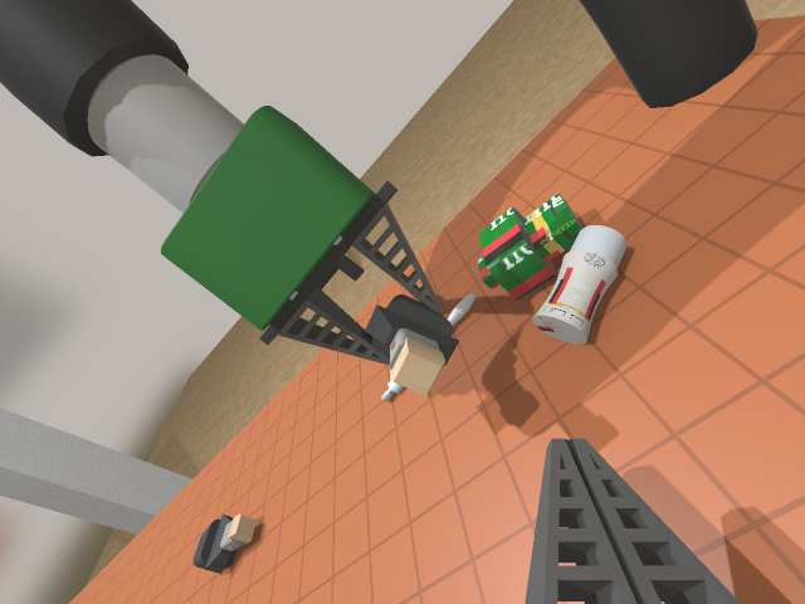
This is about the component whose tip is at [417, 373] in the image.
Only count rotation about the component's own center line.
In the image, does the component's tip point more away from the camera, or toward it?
toward
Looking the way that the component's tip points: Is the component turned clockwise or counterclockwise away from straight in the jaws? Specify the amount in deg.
16° clockwise
